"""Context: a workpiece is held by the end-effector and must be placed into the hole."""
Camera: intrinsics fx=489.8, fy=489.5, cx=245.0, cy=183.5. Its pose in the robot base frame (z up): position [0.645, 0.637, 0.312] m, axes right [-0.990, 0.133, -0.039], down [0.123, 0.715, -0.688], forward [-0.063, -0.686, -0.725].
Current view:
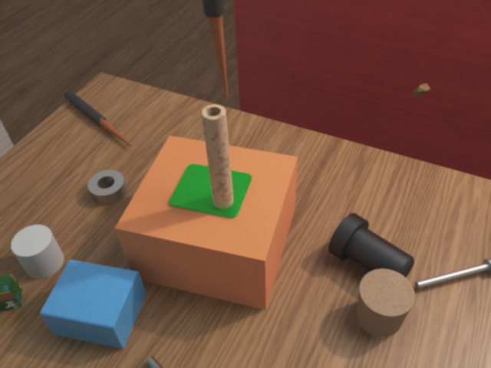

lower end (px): (226, 96)
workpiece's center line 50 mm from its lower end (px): (214, 14)
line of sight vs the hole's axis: 52°
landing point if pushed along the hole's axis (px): (226, 100)

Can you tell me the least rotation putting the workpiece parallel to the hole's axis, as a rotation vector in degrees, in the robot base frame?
[-2, -3, 0]

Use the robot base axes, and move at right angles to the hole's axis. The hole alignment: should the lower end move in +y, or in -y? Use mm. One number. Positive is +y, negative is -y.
9.2

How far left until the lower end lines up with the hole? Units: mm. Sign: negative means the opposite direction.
8.3

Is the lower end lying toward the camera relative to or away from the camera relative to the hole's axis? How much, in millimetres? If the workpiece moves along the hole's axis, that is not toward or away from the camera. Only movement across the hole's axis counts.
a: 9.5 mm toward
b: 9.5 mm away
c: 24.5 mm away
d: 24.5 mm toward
b

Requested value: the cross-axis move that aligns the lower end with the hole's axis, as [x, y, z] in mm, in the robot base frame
[8.7, 9.2, 0.0]

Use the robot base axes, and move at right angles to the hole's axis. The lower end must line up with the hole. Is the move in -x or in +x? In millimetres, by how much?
+x, 8.7 mm

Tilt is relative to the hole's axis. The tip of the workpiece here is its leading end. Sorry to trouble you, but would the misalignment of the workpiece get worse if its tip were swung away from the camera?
No

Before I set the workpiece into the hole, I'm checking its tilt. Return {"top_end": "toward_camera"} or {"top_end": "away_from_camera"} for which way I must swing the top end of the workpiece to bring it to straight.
{"top_end": "toward_camera"}
